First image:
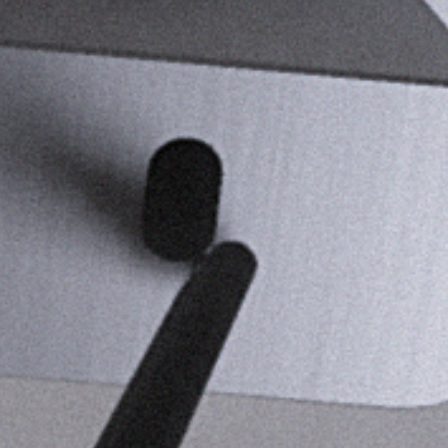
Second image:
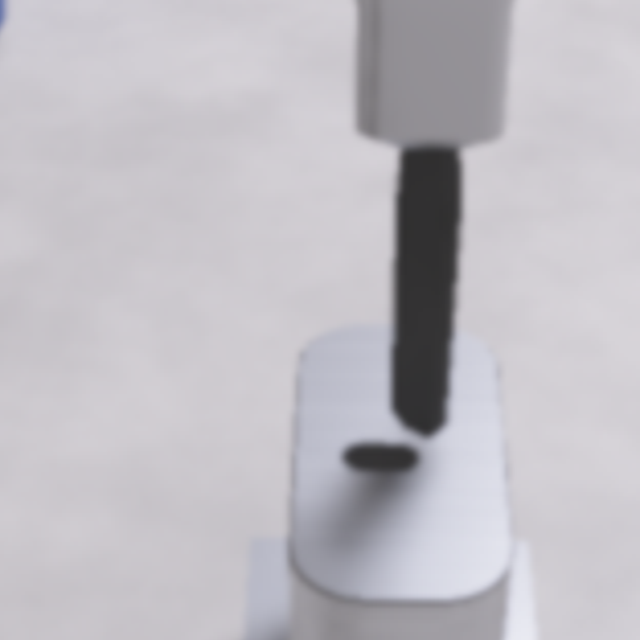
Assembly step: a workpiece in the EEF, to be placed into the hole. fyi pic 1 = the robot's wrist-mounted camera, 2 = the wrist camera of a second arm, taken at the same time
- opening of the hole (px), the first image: [181, 200]
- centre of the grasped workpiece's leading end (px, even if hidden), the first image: [222, 271]
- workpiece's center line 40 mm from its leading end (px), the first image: [142, 433]
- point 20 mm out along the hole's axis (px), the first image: [198, 274]
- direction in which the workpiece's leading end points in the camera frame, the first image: [0.24, -0.27, 0.93]
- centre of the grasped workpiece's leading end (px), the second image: [418, 427]
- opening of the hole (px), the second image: [380, 457]
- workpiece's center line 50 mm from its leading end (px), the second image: [427, 222]
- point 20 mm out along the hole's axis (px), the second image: [383, 359]
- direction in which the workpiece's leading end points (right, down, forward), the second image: [0.00, 0.50, 0.86]
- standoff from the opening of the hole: 2.5 mm
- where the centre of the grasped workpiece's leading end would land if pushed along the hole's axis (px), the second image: [417, 439]
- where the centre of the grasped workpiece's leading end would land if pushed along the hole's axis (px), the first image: [219, 262]
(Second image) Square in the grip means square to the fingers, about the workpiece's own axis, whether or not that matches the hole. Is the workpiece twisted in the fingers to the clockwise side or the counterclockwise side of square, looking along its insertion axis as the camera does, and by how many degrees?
the clockwise side, 30 degrees
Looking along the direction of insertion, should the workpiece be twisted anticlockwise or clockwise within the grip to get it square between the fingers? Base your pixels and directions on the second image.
anticlockwise
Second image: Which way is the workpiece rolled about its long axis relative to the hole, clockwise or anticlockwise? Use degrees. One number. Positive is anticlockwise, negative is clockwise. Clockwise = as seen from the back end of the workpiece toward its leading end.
-30
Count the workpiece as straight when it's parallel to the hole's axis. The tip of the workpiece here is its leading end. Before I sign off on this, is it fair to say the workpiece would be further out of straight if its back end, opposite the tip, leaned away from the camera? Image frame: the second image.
No
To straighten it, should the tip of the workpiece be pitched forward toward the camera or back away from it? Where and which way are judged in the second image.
The tip should be pitched forward toward the camera.
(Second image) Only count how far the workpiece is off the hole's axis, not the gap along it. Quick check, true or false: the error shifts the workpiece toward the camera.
False
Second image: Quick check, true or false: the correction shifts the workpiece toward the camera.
True
